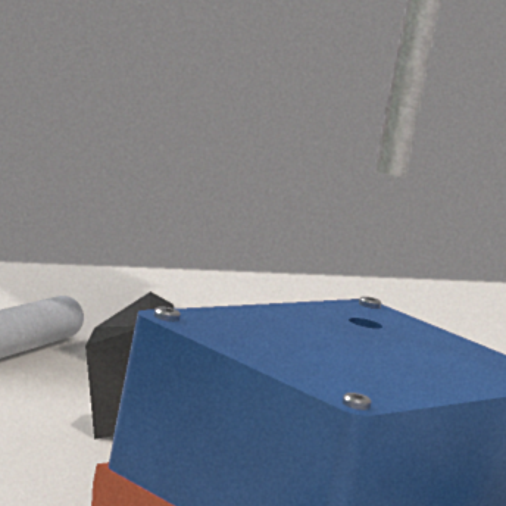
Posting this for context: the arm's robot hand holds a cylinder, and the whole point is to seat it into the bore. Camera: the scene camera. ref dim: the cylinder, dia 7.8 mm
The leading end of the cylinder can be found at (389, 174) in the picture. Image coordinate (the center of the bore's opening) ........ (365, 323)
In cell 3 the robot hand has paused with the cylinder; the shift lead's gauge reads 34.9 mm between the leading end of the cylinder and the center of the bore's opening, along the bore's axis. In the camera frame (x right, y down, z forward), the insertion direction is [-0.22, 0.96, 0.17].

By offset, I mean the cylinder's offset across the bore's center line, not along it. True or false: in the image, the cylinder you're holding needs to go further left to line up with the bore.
False

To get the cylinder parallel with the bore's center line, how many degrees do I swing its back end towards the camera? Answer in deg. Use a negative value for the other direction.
+6

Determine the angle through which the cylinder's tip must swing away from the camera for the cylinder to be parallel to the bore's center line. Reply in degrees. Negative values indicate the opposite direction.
+6

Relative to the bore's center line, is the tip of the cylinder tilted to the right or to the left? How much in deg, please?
right, 1°

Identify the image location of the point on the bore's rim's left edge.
(348, 319)

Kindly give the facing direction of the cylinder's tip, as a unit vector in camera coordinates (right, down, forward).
[-0.19, 0.98, 0.07]

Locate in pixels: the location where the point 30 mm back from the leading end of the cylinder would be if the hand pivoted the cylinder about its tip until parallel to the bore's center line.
(417, 46)

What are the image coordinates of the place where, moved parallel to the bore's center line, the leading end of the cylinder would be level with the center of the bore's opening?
(358, 318)

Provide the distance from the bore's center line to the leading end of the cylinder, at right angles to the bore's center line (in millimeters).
3.7 mm
